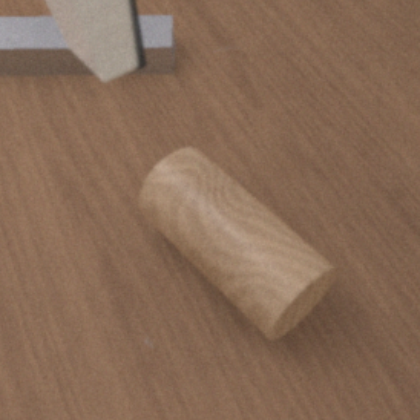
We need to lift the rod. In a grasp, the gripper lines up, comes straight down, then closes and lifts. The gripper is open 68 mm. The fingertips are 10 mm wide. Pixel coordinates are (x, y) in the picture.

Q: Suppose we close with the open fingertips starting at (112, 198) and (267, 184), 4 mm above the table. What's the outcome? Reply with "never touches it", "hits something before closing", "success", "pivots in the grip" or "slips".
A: slips
